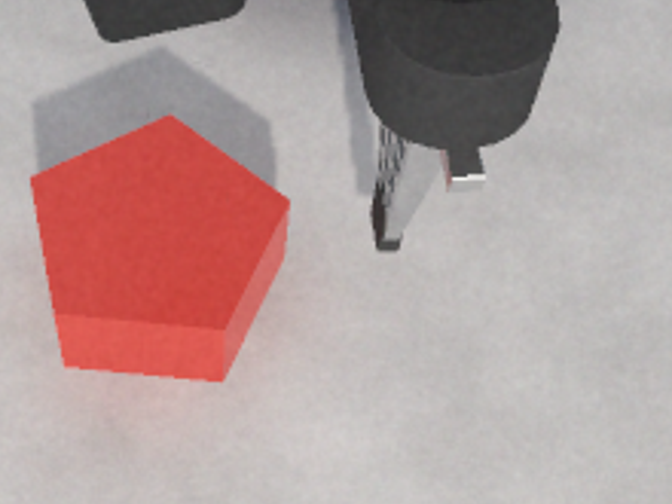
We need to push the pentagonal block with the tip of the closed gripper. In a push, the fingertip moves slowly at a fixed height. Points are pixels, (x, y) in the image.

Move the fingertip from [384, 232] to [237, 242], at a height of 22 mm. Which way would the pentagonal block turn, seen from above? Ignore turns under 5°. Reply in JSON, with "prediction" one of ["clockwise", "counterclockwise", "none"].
{"prediction": "none"}
